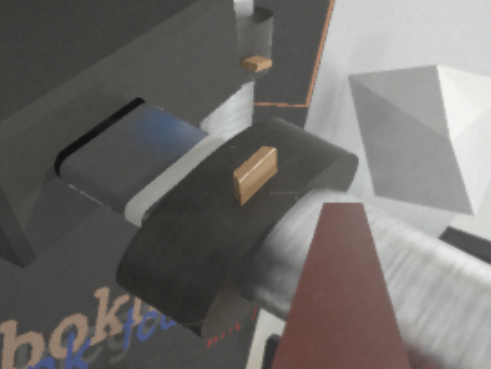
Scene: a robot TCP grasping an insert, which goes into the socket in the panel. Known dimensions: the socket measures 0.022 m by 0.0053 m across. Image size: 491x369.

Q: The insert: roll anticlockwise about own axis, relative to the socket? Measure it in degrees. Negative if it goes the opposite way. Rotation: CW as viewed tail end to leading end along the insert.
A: 5
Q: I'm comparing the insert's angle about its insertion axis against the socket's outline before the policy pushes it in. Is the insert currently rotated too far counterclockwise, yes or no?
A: Yes.
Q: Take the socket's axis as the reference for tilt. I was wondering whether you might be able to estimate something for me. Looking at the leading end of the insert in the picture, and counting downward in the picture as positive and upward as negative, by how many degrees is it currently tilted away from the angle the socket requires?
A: -7°
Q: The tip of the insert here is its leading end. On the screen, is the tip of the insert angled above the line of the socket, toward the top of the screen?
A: Yes
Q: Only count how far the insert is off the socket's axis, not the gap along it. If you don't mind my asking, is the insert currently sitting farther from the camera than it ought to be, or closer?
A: closer
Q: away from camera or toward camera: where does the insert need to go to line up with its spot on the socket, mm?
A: away from camera, 1.8 mm
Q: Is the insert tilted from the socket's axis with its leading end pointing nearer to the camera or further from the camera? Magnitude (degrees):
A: 1° further
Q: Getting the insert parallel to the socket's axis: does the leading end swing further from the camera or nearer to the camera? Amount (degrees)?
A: 1° nearer
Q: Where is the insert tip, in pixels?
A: (108, 140)
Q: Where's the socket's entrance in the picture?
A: (104, 136)
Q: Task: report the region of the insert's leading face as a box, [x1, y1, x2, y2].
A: [57, 99, 152, 184]
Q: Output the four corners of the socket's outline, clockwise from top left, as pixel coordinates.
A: (50, 158), (143, 92), (149, 118), (61, 184)
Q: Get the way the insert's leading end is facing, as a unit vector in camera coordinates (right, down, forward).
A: [-0.85, -0.46, 0.27]
